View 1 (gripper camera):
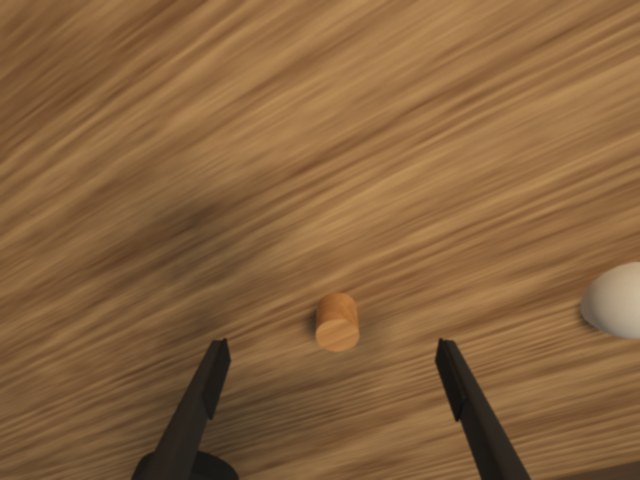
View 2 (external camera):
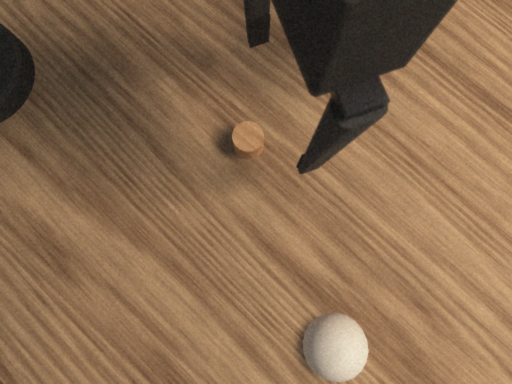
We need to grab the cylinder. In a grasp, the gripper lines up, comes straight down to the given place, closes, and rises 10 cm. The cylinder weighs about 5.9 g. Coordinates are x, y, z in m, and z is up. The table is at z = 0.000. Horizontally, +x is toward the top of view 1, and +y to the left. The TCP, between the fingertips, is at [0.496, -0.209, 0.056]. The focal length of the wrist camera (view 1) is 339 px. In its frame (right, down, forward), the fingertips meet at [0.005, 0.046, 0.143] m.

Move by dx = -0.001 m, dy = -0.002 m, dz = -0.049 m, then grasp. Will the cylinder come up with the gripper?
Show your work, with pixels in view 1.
Open fingertips: [256, 283] and [415, 282]
Their height above the table: 0.007 m
Way in: clear.
Between the pads: nothing. They close 0.005 m to the side of it.
Answer: No.

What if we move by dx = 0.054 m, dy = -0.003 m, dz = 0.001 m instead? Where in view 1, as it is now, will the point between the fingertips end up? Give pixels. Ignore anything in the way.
[342, 237]

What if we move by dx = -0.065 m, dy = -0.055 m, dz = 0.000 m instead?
[437, 442]
